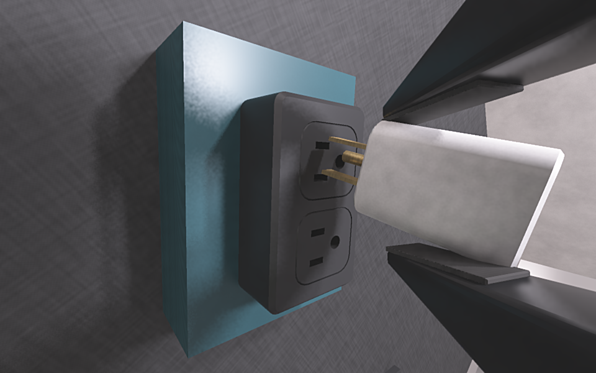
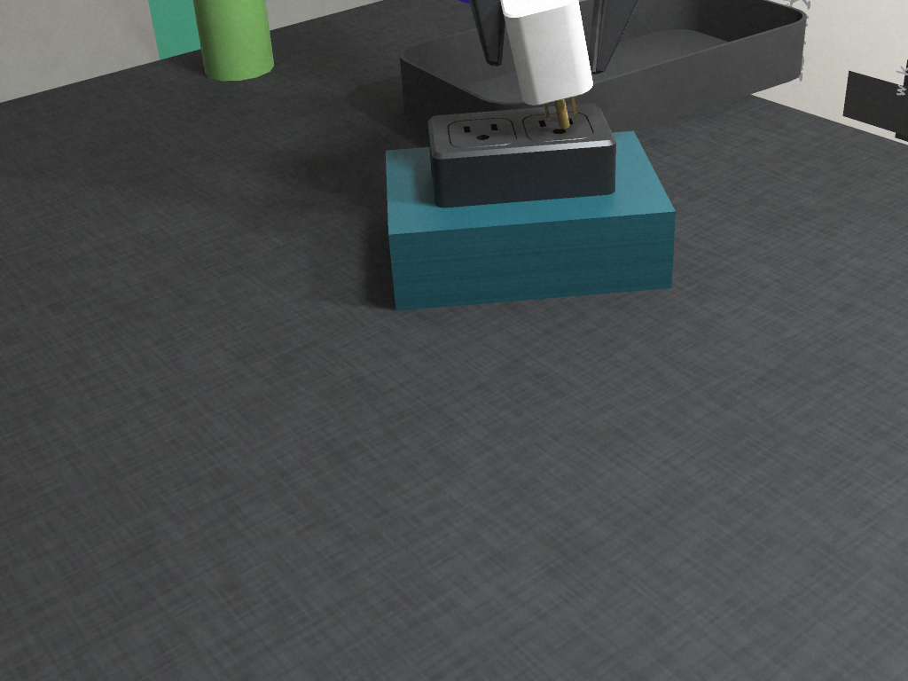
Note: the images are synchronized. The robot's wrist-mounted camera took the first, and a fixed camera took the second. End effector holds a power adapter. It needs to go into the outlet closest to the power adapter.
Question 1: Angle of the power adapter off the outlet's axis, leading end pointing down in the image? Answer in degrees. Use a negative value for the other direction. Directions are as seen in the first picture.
-10
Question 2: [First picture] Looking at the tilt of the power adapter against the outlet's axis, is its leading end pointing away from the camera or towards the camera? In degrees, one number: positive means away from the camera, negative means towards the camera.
-9
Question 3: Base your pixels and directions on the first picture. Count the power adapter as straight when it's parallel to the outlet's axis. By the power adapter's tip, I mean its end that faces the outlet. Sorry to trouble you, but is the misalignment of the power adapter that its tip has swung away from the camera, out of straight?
No
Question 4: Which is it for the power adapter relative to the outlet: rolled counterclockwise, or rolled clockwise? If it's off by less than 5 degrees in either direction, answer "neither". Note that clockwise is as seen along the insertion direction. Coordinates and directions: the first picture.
neither
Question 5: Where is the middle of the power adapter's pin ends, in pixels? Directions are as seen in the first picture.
(336, 155)
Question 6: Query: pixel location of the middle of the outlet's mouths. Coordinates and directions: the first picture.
(330, 161)
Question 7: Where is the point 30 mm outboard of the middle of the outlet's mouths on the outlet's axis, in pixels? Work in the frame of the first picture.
(398, 167)
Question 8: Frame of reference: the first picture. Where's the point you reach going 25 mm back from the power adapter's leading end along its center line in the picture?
(396, 172)
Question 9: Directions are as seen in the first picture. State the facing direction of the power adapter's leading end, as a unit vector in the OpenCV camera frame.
[-0.73, -0.30, 0.62]
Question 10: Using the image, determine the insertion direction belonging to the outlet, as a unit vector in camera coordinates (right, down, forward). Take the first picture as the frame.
[-0.64, -0.13, 0.76]
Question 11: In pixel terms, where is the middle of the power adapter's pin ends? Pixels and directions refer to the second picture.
(563, 120)
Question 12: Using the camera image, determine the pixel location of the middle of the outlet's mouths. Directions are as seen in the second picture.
(557, 126)
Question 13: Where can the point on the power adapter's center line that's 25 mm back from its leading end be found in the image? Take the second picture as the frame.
(553, 73)
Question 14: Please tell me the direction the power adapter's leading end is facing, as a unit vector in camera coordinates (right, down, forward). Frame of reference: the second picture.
[0.23, 0.72, 0.65]
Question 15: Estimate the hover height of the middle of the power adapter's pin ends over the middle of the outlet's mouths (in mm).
3.0
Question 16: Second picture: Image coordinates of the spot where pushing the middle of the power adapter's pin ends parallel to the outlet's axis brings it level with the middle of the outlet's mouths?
(563, 126)
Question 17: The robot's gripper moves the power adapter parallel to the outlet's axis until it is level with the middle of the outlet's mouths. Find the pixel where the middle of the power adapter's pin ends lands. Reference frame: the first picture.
(331, 155)
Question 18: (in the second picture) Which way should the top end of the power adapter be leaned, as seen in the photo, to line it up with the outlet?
Right
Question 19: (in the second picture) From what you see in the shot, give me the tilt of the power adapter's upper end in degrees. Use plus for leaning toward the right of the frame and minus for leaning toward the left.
-9°
